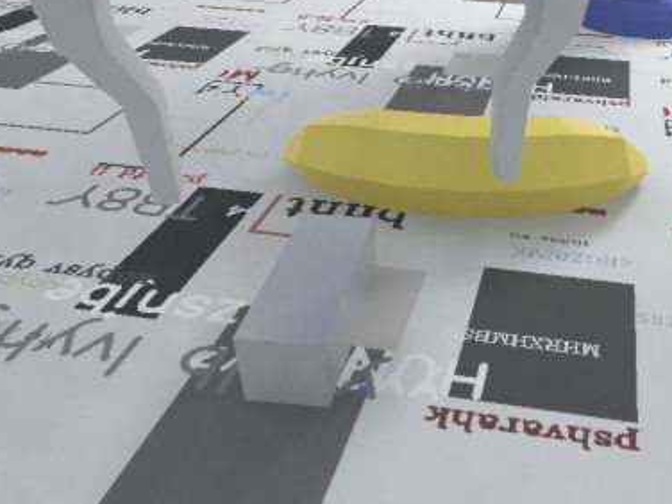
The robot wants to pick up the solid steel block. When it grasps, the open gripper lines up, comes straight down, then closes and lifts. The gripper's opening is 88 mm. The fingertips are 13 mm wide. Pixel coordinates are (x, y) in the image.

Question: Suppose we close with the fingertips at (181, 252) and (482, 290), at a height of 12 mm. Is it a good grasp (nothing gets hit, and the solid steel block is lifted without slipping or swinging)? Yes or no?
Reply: Yes
